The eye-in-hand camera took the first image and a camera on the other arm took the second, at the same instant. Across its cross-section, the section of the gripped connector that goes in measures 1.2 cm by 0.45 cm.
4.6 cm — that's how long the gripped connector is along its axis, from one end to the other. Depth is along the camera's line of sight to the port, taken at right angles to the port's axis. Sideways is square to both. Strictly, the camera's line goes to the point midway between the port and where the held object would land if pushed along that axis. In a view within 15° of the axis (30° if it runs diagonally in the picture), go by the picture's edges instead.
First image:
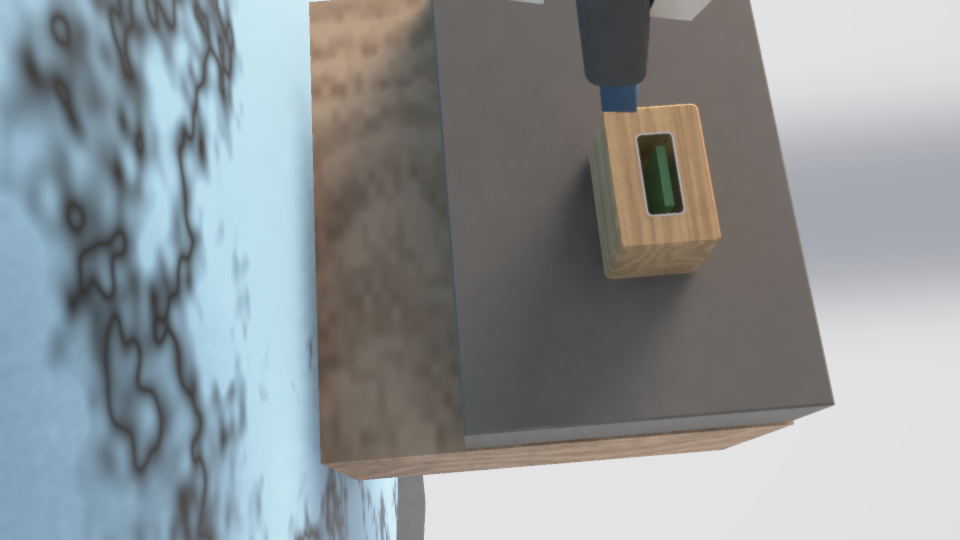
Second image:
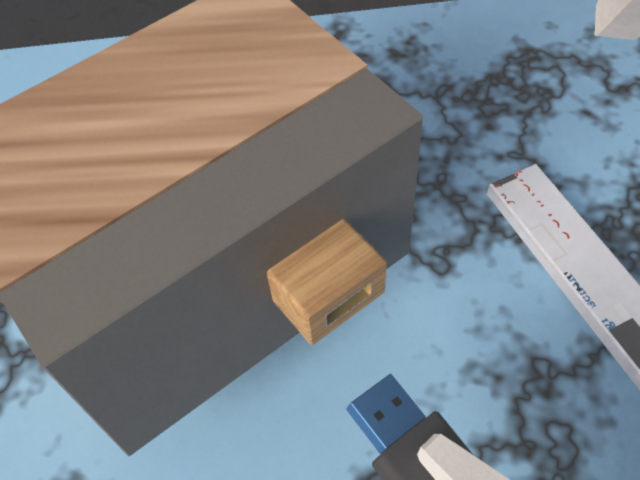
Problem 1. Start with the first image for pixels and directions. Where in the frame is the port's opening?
x=659, y=173
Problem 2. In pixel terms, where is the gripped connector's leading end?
x=622, y=71
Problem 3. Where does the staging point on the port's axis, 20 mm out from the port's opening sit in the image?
x=692, y=106
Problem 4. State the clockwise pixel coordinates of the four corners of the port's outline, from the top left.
x=636, y=135, x=670, y=133, x=684, y=212, x=648, y=215
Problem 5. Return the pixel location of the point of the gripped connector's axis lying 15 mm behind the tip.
x=619, y=4
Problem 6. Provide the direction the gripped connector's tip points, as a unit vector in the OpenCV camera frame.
[0.18, 0.29, 0.94]
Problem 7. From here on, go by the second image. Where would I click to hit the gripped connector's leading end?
x=368, y=390
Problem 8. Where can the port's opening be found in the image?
x=349, y=304
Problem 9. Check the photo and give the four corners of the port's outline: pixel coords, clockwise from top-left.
x=326, y=315, x=370, y=282, x=370, y=293, x=327, y=325
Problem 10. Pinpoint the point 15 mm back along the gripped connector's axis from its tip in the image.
x=412, y=447
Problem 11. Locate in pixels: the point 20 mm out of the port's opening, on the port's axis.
x=409, y=369
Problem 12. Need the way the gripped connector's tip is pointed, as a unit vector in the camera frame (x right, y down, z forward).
[-0.61, -0.74, 0.30]
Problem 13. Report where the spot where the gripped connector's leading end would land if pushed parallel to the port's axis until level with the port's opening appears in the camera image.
x=322, y=338
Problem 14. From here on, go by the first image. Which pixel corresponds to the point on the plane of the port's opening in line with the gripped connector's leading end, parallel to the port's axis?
x=605, y=128
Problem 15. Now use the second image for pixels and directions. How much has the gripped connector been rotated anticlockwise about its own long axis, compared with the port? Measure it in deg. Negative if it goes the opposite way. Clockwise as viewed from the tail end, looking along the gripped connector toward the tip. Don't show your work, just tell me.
-12
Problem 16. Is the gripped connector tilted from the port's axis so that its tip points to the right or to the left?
Right
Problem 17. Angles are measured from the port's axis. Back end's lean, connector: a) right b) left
b
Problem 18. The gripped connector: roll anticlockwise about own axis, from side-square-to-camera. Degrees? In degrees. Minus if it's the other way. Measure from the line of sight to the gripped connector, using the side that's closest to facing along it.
-25
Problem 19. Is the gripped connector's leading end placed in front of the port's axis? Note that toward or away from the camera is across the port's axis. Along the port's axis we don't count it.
No
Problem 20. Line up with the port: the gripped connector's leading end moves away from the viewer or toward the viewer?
Toward
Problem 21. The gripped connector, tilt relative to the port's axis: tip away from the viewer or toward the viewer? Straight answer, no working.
Toward
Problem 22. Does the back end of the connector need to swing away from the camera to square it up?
No
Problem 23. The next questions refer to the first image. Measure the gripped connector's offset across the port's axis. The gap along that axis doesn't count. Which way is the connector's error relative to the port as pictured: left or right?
Left
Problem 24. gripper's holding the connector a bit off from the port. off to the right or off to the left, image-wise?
to the left
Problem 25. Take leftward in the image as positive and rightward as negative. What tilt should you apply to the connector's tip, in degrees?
9°
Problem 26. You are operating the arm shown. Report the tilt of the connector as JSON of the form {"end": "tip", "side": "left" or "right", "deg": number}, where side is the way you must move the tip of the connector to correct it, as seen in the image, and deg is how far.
{"end": "tip", "side": "left", "deg": 9}
